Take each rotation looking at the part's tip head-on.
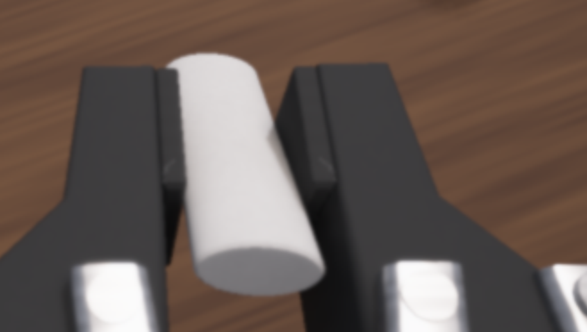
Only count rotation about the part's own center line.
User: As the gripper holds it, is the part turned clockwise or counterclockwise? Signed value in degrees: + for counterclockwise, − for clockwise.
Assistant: 5.2

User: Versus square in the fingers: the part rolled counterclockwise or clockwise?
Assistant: Counterclockwise
